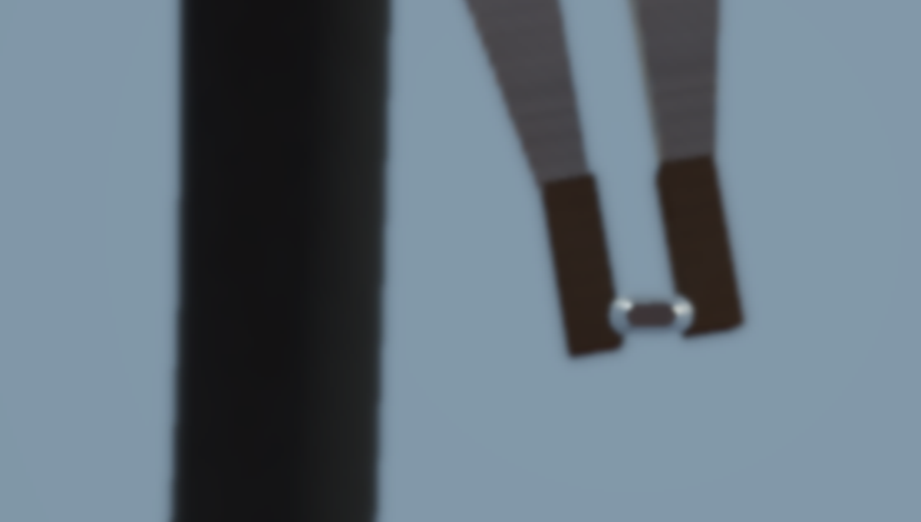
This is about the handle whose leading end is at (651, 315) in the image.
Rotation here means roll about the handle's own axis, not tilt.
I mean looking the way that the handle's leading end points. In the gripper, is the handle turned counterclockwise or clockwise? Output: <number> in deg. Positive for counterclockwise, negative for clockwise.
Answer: 8
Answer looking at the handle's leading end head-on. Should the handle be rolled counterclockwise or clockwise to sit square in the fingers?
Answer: Counterclockwise
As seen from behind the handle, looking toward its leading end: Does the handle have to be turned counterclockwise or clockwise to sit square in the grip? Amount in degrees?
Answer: 8° clockwise
